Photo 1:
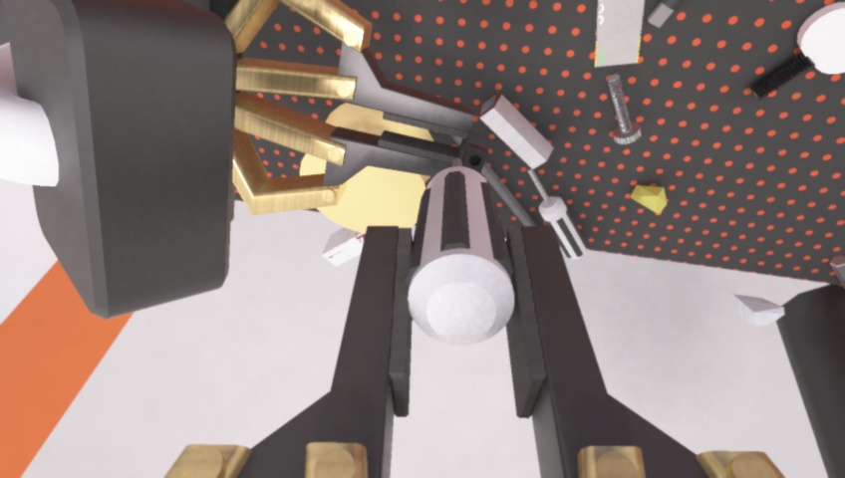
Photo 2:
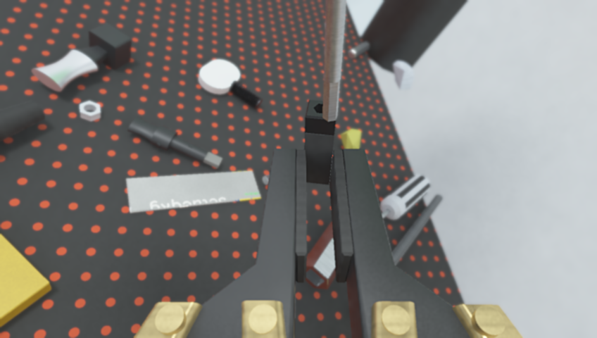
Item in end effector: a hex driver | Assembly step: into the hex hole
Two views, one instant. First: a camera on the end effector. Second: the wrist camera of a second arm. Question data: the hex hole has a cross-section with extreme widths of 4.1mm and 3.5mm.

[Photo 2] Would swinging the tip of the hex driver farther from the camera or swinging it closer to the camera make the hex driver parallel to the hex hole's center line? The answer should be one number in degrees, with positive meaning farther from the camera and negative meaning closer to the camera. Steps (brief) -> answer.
If it were straight, the hex driver would be seen about 50° from end-on
It's seen about 49° from end-on
Its rear end leans 50 - 49 = 1° closer to the camera, so its tip points farther from the camera
Answer: -1
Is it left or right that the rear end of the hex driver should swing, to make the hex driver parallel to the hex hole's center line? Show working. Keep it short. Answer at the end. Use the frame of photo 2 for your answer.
Tip at [330, 117]
20 mm back along its center line: [334, 28]
If it were straight, that would be at [338, 27]
The difference has a component of 3.5 px left
At about 5.83 px/mm, that's 3.5 / 5.83 = 0.6 mm
Its rear end leans asin(0.6 / 20) = 2° that way, so its tip points right
Answer: Right
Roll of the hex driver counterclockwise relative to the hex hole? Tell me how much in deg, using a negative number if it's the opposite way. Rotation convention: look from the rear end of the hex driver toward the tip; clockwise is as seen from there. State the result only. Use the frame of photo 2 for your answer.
+21
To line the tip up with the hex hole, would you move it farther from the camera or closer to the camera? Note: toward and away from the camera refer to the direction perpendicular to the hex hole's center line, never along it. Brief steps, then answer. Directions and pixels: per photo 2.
Photo 2: tip at [330, 117], hex hole at [321, 108]
Photo 1: tip at [457, 162], hex hole at [475, 160]
Let g be the gap along the axis, d the offset away from photo 2's camera, and s the offset to the right in photo 2
s ≈ 2.0 mm
In photo 2 it looks -1.7 mm out along the axis: 0.78 g + 0.62 d - 0.01 s = -1.7
In photo 1 it looks -5.5 mm across the axis (right is positive): 0.86 d - 0.51 s = -5.5
Solving: g = 2.0 mm, d = -5.2 mm
Answer: Farther
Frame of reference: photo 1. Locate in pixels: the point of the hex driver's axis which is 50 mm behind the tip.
[458, 223]
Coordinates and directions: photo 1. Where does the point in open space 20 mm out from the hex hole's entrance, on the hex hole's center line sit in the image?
[478, 181]
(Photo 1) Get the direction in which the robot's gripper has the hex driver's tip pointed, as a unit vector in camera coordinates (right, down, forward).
[0.06, -0.41, 0.91]
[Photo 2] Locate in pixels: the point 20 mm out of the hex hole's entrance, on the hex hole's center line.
[327, 23]
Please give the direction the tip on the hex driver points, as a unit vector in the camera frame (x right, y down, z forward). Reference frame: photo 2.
[0.03, 0.64, 0.76]
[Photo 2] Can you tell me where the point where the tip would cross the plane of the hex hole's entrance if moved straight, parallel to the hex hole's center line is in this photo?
[329, 124]
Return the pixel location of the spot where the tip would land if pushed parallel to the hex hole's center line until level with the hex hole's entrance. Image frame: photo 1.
[457, 161]
